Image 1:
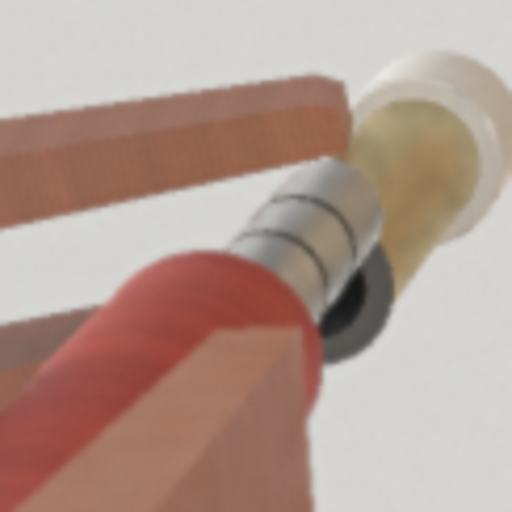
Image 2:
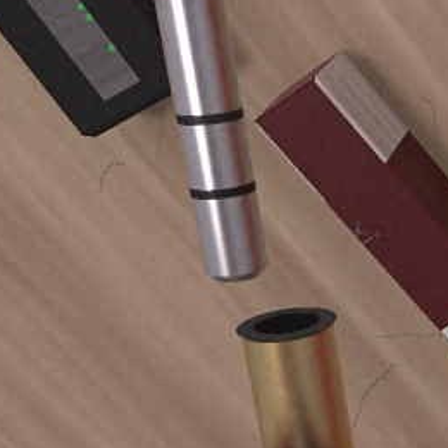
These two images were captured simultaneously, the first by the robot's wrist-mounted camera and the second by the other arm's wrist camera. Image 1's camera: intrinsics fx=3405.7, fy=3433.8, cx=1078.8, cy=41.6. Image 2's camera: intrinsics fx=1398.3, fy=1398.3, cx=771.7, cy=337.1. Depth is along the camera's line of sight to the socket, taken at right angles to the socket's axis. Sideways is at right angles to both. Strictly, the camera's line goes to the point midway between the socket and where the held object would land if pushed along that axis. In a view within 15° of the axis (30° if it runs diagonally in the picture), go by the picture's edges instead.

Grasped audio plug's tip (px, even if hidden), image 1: (332, 209)
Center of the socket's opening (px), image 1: (312, 286)
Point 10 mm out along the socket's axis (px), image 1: (272, 334)
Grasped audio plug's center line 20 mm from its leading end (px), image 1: (255, 305)
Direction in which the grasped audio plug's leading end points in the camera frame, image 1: [-0.01, -0.20, 0.98]
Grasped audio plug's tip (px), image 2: (238, 276)
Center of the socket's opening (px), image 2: (286, 323)
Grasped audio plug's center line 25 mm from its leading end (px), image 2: (195, 33)
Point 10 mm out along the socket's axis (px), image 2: (270, 230)
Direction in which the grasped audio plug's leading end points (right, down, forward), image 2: [0.04, 0.94, 0.33]
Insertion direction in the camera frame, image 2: [0.04, 0.94, 0.35]
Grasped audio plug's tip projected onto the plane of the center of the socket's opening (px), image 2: (245, 315)
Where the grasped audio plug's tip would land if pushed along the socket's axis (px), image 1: (348, 191)
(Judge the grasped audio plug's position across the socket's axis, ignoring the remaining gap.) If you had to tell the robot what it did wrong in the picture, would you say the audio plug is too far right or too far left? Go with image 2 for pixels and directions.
I'd say it's too far left.
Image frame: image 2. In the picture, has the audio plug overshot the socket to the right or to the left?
It has overshot to the left.
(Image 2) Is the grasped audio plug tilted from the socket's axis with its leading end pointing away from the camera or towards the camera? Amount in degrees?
Towards, 1 deg
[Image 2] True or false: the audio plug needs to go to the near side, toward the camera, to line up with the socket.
True
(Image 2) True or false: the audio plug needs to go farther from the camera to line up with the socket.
False
